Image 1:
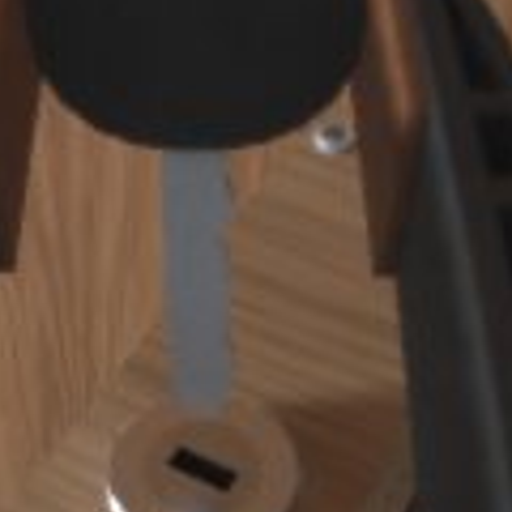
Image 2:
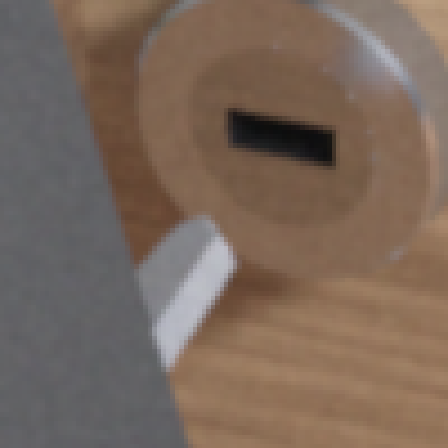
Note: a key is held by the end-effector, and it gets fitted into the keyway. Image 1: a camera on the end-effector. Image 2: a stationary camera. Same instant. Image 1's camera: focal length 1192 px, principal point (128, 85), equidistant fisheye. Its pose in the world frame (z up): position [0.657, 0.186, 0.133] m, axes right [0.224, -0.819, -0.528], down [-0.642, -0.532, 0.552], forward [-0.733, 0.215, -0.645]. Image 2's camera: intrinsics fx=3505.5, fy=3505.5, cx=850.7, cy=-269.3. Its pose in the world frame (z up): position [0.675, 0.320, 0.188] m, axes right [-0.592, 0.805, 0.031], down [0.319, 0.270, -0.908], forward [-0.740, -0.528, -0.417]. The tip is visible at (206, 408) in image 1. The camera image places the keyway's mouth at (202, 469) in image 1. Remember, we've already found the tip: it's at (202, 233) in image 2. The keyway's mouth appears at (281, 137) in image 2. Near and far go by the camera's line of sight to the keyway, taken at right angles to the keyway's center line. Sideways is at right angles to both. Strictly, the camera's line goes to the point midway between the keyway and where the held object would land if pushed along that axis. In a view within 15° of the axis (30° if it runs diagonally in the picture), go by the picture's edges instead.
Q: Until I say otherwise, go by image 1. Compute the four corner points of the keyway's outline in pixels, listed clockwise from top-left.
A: (179, 445), (240, 473), (226, 494), (165, 464)
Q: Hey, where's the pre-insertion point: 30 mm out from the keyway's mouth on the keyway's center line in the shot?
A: (204, 286)
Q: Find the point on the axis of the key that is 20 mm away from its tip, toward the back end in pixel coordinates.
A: (203, 259)
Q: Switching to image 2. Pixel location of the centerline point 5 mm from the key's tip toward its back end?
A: (168, 284)
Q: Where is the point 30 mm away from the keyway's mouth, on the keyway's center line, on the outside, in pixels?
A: (32, 405)
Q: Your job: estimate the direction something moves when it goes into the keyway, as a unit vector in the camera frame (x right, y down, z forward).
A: [0.31, -0.39, 0.87]
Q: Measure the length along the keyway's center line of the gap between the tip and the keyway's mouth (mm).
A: 10.6
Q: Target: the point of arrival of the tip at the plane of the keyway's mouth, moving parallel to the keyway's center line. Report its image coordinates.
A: (283, 146)
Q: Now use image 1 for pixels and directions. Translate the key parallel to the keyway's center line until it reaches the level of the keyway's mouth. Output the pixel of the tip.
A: (205, 465)
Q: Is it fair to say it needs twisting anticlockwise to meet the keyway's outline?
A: No
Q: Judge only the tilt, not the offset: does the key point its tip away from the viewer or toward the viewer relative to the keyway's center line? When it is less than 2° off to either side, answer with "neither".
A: toward
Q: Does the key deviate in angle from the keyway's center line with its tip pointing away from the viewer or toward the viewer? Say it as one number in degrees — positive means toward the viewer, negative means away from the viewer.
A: 6
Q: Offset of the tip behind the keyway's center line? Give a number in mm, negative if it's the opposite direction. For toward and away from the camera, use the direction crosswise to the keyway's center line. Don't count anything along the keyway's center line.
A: 0.6
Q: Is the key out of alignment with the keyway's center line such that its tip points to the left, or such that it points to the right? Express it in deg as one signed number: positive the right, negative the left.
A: 1
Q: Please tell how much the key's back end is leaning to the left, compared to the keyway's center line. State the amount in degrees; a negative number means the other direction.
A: 1
